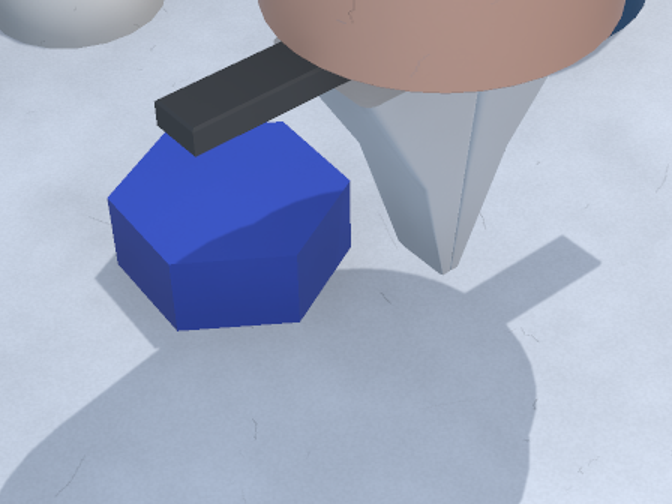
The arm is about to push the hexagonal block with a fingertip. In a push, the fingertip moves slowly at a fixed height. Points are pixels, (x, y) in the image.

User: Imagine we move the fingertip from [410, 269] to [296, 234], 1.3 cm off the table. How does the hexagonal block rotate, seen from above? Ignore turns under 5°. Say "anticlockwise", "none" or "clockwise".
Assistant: none
